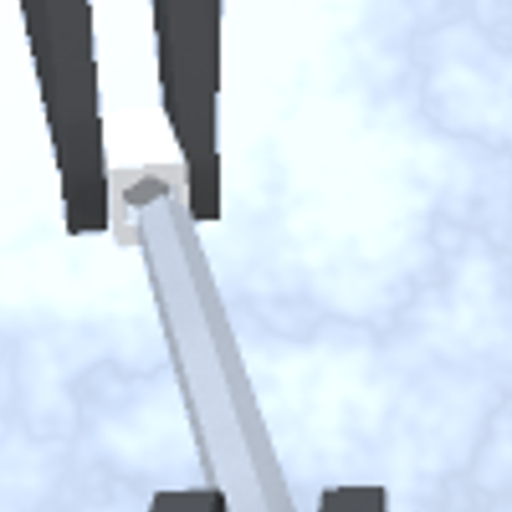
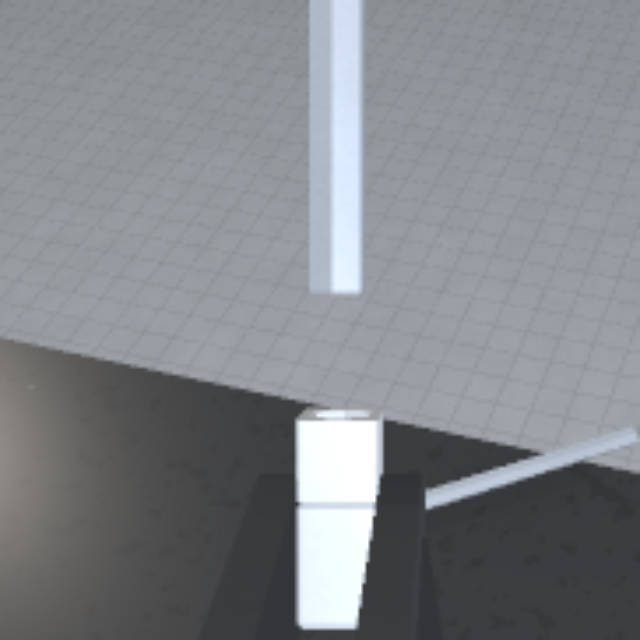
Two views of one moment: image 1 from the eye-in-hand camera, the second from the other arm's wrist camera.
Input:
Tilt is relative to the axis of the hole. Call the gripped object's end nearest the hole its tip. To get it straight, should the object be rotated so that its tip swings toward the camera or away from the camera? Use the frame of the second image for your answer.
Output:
Away from the camera

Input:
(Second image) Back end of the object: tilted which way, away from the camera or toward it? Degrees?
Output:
Away from the camera, 2°

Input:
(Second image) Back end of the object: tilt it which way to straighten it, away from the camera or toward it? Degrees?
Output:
Toward the camera, 2°

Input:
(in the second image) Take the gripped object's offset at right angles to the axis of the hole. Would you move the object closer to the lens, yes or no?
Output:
No
